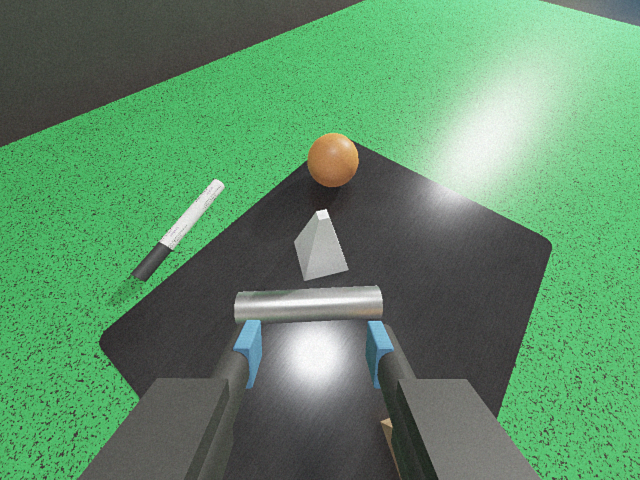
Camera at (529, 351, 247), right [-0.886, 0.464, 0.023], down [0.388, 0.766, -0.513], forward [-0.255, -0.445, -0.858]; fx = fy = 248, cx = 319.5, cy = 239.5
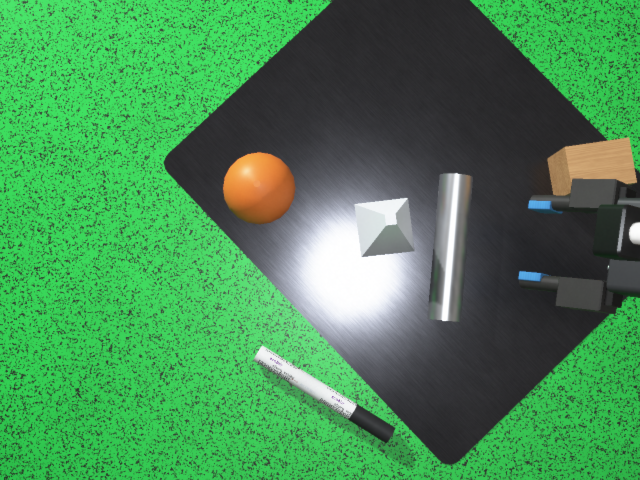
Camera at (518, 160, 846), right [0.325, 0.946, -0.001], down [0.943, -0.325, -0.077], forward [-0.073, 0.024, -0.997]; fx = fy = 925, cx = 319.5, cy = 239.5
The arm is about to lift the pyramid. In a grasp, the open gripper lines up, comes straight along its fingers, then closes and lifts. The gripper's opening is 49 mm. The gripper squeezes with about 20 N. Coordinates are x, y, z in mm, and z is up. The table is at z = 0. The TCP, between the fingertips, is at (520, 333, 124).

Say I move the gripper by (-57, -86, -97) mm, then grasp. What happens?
It's held firmly, and lifts cleanly.
